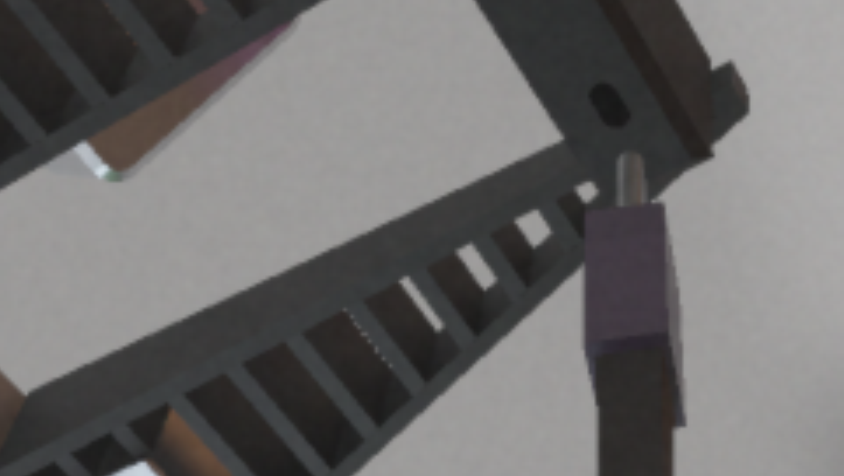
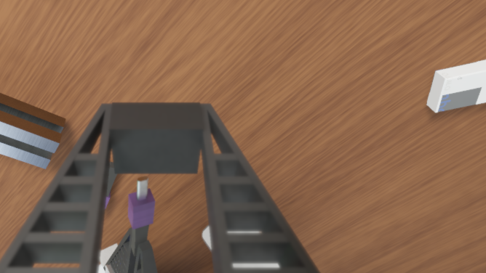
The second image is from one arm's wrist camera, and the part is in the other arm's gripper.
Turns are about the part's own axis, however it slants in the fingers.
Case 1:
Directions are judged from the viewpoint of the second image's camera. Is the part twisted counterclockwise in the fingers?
no
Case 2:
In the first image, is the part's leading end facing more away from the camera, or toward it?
away
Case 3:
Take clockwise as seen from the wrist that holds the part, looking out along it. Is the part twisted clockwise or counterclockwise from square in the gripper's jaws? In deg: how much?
8 degrees counterclockwise
